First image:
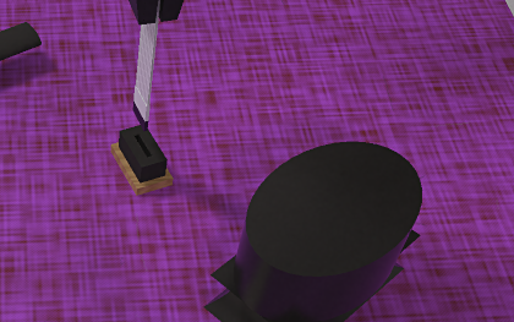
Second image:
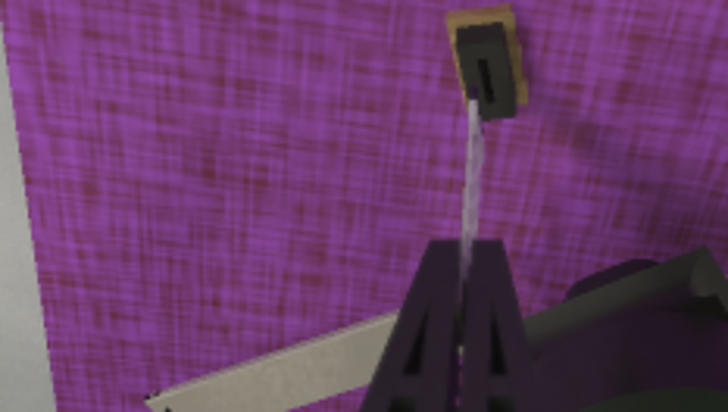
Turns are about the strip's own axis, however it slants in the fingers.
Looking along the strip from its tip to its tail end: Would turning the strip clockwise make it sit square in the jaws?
No
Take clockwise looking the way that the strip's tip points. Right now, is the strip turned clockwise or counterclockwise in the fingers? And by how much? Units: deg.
6° counterclockwise
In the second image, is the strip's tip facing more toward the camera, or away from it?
Away
